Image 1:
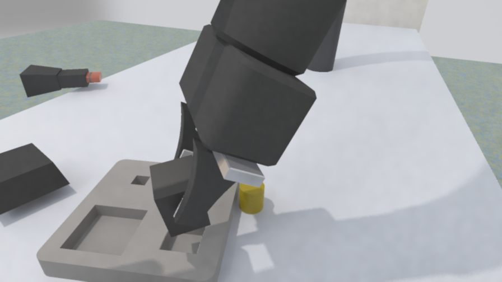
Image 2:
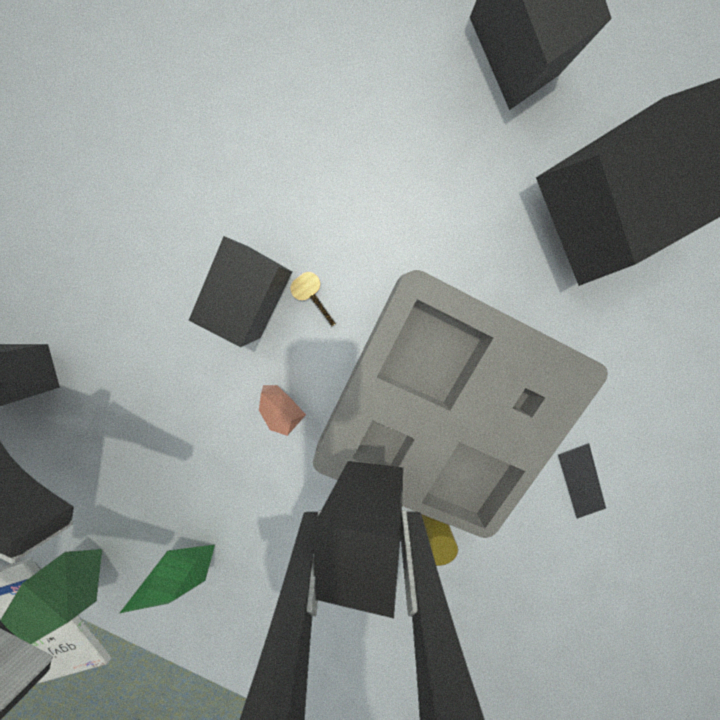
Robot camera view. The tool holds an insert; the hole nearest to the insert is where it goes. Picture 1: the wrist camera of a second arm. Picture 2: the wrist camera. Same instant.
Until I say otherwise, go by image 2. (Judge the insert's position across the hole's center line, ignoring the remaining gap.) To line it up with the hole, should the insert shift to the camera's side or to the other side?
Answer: the camera's side

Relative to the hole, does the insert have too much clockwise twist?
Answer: No.

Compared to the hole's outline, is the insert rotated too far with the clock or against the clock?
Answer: against

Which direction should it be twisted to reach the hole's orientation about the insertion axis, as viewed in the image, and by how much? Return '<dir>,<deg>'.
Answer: clockwise,25

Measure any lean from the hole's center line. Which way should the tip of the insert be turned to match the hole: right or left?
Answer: Left

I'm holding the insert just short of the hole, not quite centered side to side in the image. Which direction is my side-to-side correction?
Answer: Rightward.

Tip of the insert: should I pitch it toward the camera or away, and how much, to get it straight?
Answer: Toward, 10°
